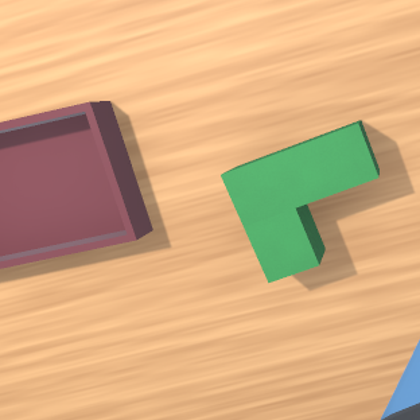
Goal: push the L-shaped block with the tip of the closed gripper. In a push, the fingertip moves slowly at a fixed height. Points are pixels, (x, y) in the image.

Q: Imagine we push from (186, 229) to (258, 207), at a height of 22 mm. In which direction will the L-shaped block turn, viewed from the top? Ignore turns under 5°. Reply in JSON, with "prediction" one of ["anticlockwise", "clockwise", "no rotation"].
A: {"prediction": "no rotation"}
